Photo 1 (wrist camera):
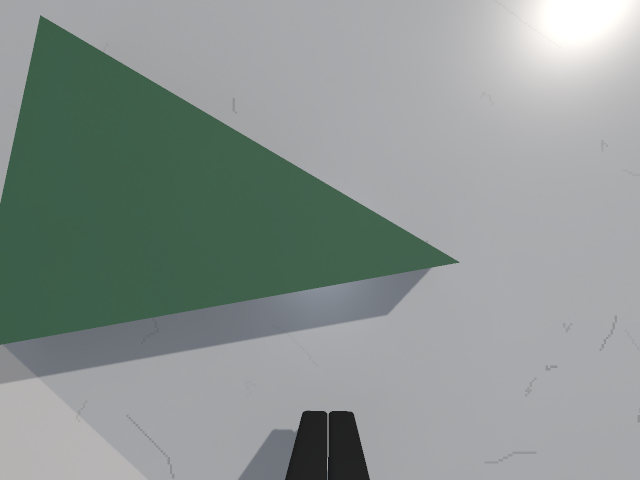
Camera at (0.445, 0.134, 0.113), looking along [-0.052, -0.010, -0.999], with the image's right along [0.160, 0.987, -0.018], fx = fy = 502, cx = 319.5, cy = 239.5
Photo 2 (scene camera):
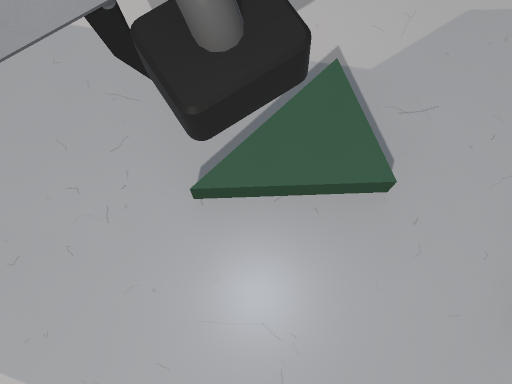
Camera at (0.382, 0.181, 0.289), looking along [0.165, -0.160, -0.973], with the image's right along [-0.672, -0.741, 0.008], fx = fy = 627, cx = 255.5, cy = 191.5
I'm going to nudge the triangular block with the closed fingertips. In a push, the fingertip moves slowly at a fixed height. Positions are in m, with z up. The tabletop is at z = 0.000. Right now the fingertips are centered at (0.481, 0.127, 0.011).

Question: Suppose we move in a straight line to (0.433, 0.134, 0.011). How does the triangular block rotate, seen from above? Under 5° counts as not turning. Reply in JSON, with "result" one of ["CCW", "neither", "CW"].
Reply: {"result": "CCW"}

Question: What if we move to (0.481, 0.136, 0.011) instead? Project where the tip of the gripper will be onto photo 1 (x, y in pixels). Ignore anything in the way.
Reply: (369, 440)

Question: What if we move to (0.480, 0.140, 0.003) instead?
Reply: (385, 420)

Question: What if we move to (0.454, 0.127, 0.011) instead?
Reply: (306, 310)

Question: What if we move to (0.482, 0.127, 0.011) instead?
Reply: (328, 450)
